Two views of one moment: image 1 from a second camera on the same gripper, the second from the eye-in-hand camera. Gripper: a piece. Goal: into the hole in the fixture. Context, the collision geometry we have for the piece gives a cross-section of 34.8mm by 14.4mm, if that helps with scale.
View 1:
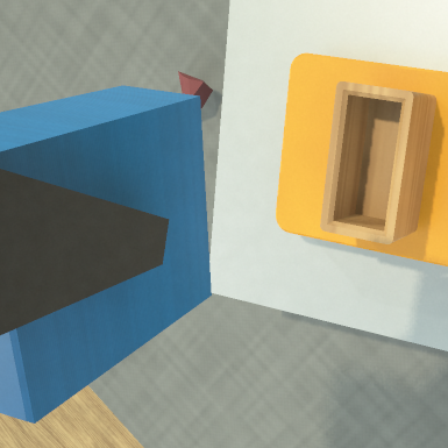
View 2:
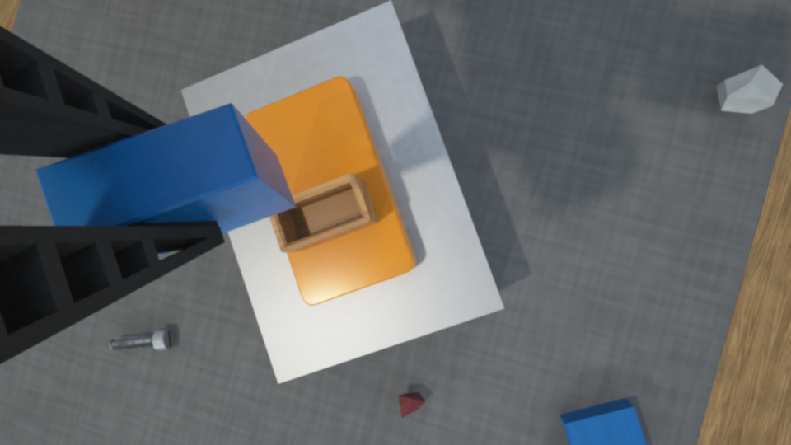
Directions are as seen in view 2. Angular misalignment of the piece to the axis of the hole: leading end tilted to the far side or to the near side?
Far side

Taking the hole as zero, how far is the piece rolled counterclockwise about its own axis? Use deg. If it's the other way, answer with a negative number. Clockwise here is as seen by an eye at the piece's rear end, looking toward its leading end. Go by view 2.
1

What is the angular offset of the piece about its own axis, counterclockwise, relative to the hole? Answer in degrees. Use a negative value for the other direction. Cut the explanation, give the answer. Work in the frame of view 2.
1

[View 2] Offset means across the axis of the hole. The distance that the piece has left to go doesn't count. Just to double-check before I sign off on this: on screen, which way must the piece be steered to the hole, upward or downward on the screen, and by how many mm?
Upward, 1.4 mm

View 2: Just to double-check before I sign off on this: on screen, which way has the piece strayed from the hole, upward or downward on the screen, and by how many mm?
Downward, 1.4 mm

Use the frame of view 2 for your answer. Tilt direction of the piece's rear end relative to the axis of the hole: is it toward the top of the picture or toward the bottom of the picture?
Up

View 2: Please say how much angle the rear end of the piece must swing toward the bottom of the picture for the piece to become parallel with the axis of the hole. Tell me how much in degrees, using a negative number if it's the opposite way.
5

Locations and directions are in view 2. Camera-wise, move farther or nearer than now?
Farther

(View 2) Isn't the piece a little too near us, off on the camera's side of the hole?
Yes
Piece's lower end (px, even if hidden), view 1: (171, 194)
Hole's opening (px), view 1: (364, 163)
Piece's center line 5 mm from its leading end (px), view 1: (152, 202)
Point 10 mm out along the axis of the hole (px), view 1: (351, 165)
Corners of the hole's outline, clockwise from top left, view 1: (346, 94), (400, 102), (382, 231), (331, 221)
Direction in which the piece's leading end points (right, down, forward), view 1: [0.33, -0.38, 0.86]
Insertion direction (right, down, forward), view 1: [0.31, -0.19, 0.93]
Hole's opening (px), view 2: (317, 213)
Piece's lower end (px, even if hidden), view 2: (223, 204)
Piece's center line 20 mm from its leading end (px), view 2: (193, 192)
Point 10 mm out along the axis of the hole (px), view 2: (310, 212)
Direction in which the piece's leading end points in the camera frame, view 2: [-0.05, 0.09, 0.99]
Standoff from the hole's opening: 87.3 mm
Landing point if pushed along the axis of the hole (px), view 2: (321, 216)
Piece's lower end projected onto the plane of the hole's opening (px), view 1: (357, 166)
